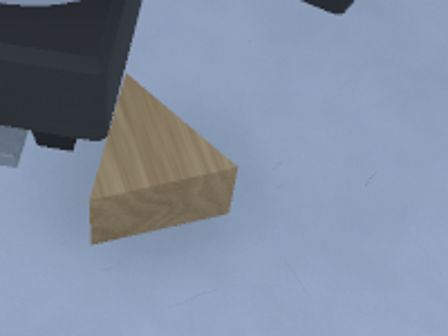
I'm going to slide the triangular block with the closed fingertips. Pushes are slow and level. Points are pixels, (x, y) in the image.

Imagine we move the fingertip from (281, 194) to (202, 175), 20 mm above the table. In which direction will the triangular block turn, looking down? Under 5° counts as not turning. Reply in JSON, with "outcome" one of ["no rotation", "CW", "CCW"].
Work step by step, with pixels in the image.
In the image, it goes mostly left.
The center of mass is at (149, 169). Projected to the push's height, it's at (149, 162).
The push's line passes through the center of mass.
Pushing left, through the center of mass, slides it with almost no turn.
Answer: {"outcome": "no rotation"}
